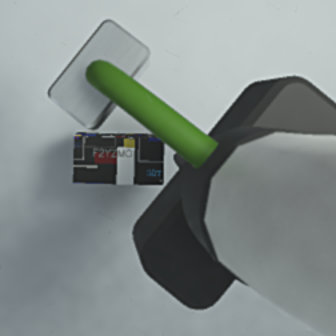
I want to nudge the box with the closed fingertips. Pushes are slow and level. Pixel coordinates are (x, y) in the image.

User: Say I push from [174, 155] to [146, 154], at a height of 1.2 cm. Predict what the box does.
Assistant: It slides along with almost no turn.
